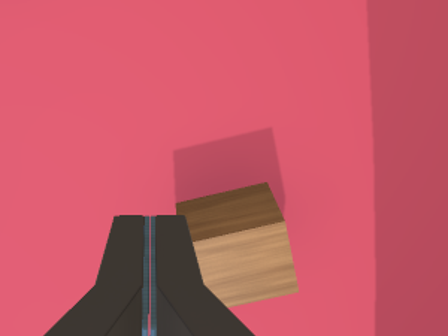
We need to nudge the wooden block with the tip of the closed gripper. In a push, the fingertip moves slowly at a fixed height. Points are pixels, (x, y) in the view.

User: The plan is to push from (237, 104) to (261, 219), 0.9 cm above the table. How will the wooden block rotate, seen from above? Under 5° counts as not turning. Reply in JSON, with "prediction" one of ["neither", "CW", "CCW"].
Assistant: {"prediction": "CW"}
